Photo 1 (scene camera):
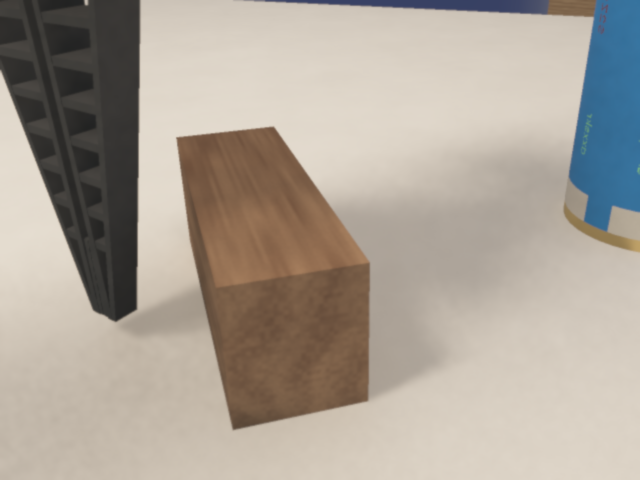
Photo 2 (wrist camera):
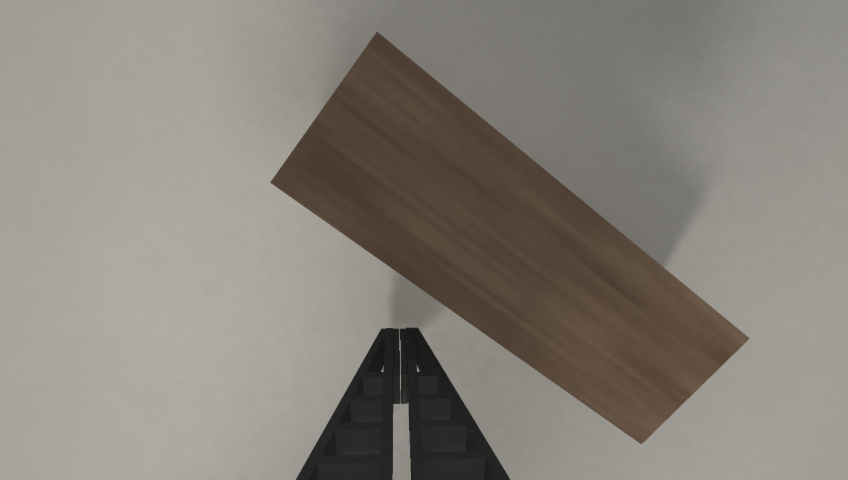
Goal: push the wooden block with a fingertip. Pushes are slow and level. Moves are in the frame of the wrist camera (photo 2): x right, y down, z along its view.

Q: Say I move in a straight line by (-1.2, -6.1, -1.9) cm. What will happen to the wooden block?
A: It slides, and turns clockwise by about 20° (seen from above).
